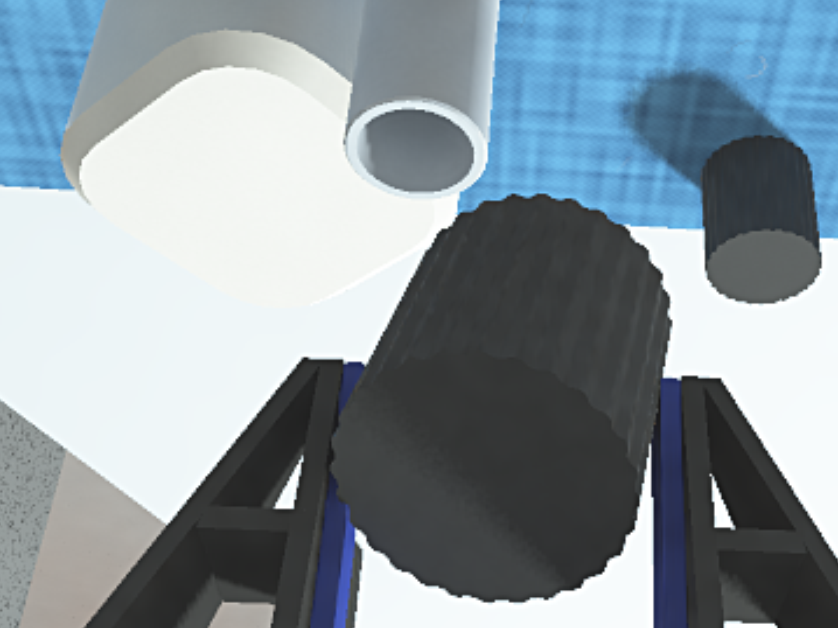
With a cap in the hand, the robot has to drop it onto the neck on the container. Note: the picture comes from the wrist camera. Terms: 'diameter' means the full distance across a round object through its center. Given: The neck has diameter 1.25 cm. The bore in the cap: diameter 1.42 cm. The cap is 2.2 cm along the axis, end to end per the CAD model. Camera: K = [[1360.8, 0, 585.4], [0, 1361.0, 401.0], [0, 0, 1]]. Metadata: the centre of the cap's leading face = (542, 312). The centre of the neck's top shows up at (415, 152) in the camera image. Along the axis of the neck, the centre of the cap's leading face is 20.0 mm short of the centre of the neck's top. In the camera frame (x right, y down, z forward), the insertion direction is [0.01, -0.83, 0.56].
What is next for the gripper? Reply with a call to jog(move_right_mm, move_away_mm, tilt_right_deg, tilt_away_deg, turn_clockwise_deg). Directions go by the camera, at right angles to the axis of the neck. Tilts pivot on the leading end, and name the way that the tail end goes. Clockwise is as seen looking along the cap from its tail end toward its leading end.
jog(-11.2, 4.5, 10, 21, 0)
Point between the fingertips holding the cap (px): (512, 389)
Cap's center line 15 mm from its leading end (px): (504, 422)
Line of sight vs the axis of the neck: 46°
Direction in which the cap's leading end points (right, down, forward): [0.14, -0.55, 0.82]
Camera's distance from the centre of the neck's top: 12.1 cm
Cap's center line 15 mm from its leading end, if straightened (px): (536, 480)
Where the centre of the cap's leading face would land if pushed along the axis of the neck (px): (548, 127)
